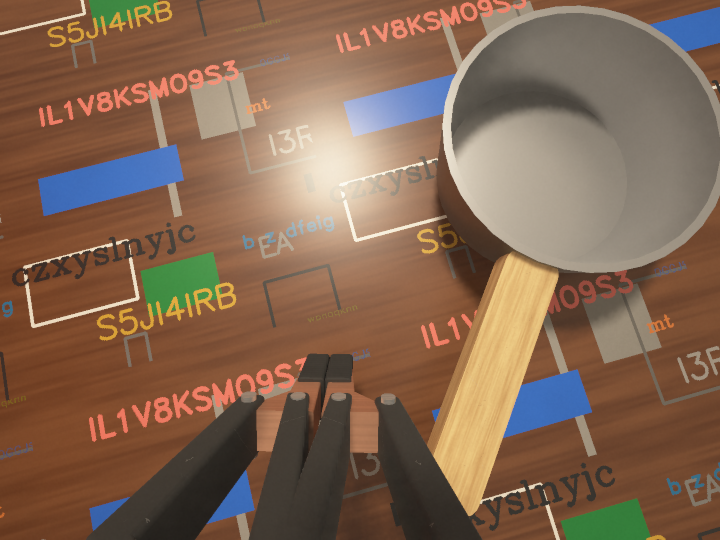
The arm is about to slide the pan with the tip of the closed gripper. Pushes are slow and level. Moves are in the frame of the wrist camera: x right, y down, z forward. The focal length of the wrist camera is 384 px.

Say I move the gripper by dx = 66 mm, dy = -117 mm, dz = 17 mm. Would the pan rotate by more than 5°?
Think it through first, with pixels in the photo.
The push goes from [330, 372] to [476, 108].
In the photo, it goes mostly up.
The center of mass is at [544, 176]. Projected to the push's height, it's at [561, 163].
The push's line passes left of the center of mass.
Pushing up, left of the center of mass, turns it clockwise.
Answer: Yes
